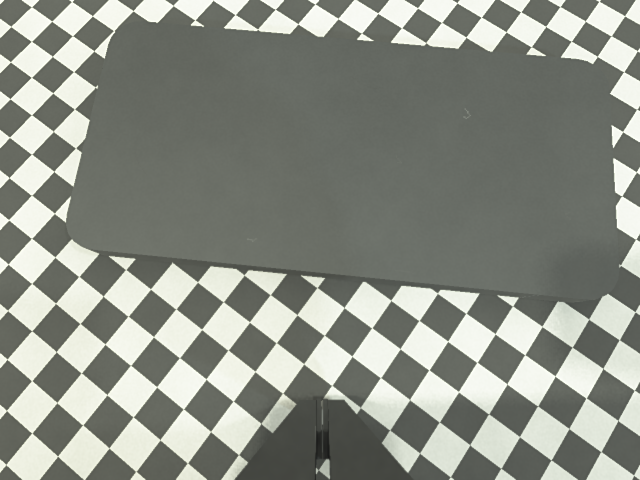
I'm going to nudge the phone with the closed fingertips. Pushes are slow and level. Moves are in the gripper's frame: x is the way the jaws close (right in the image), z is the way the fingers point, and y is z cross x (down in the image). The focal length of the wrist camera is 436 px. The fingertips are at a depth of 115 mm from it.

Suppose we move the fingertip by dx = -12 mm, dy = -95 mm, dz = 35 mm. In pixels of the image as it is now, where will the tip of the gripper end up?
[281, 72]

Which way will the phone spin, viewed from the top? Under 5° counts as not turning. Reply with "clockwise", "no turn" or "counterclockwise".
clockwise
